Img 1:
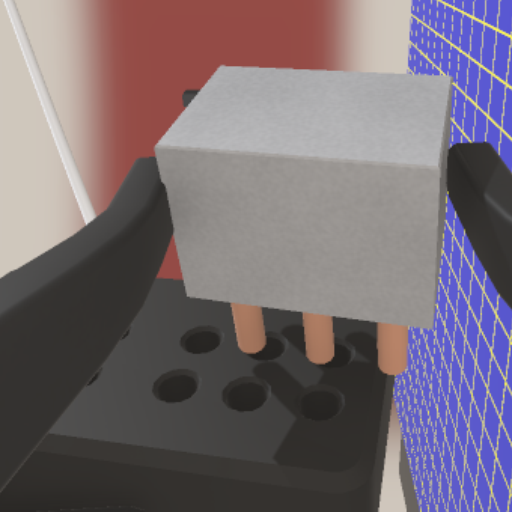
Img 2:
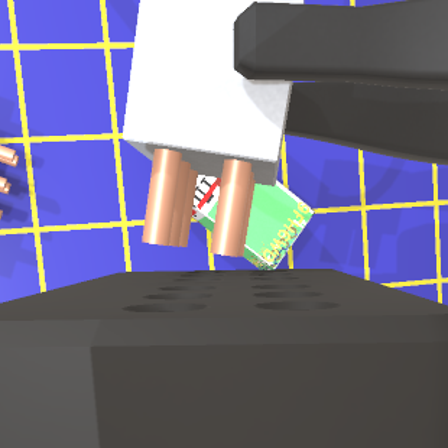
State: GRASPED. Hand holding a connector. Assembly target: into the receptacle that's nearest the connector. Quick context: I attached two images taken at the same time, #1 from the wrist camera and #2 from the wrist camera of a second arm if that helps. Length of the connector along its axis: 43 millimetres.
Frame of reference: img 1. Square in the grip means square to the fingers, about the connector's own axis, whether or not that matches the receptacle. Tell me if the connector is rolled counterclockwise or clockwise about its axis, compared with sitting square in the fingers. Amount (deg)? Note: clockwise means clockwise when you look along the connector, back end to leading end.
15° clockwise

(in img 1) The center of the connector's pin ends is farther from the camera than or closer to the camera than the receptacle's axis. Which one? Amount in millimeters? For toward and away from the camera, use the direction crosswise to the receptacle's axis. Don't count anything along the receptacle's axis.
4.3 mm farther

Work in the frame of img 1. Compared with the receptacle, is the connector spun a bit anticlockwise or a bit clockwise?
clockwise

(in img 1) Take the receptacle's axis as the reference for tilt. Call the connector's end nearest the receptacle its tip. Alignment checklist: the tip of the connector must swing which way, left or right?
left

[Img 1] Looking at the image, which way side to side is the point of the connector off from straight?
Right

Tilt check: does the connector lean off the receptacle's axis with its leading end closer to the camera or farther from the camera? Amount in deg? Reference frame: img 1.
10° farther

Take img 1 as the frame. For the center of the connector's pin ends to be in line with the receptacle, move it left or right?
left

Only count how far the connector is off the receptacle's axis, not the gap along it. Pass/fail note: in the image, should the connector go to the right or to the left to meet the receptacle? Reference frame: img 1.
To the left
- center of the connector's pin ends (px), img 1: [328, 325]
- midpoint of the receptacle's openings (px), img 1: [256, 368]
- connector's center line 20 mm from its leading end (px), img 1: [321, 236]
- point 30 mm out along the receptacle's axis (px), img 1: [242, 210]
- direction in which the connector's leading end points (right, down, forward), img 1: [0.07, 0.85, 0.53]
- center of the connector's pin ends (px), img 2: [197, 249]
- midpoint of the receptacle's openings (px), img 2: [236, 274]
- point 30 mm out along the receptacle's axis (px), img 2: [233, 94]
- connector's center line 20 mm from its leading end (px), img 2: [213, 142]
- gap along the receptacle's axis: 4.3 mm
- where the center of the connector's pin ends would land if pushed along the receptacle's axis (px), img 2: [197, 272]
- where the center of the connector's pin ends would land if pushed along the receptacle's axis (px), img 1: [329, 346]

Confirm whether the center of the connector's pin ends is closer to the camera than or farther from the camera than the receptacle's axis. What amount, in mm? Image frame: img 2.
11.4 mm farther

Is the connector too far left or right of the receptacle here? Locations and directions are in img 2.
left

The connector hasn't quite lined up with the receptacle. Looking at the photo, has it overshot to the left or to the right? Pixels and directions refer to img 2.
It has overshot to the left.
